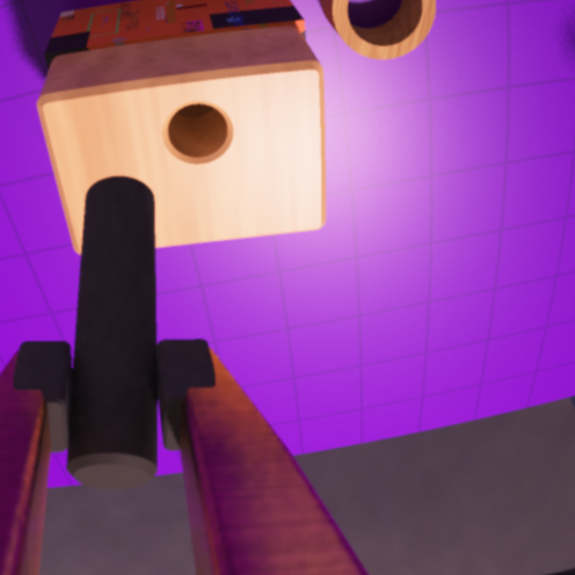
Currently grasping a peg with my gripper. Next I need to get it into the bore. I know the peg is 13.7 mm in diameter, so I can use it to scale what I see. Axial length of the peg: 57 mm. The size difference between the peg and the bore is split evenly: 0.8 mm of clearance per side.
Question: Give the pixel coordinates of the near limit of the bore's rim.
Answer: (198, 105)

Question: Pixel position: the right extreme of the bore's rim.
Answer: (228, 132)

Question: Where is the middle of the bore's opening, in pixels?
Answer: (198, 133)

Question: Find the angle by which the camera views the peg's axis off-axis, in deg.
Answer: 46

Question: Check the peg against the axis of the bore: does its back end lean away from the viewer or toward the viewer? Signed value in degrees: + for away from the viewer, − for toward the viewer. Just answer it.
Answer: 14

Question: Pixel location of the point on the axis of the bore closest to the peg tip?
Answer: (209, 219)

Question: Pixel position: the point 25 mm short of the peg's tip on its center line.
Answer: (116, 300)

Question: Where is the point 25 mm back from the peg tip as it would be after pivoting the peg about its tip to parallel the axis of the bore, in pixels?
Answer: (114, 275)

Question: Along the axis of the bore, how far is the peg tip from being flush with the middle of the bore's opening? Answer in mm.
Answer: 38.9 mm

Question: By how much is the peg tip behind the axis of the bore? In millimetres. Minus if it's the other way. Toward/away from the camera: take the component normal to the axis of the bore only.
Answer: -6.0

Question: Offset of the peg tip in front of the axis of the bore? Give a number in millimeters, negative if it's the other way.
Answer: 6.0

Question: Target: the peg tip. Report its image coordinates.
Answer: (120, 196)

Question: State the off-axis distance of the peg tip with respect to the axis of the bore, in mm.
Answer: 18.5
